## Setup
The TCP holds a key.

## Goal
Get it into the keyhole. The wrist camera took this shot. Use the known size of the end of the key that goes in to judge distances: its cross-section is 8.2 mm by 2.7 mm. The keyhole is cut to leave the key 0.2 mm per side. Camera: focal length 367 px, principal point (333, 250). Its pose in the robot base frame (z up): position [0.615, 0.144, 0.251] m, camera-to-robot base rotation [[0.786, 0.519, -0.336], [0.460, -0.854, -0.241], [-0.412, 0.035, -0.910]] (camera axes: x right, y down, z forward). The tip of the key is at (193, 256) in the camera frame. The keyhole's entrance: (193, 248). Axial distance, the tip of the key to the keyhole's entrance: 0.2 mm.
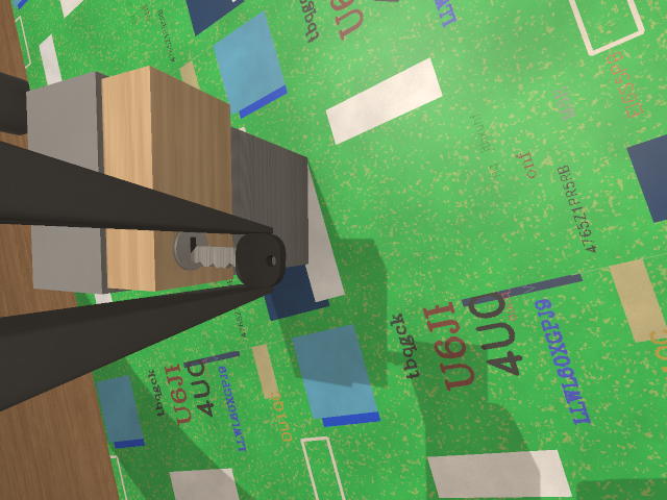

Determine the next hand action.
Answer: Shift the key 3.2 mm up in the image. Then slide it straight in.
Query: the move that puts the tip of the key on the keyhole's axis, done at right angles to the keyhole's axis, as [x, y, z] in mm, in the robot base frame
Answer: [-1.6, 2.7, -0.4]
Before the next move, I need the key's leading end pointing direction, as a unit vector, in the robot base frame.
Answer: [-0.87, -0.49, 0.01]
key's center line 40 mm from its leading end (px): (282, 261)
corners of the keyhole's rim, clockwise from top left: (190, 237), (196, 237), (196, 259), (190, 259)
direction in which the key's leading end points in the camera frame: [-0.92, -0.03, 0.40]
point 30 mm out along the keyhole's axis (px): (257, 248)
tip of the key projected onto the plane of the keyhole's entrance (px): (192, 256)
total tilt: 1.7°
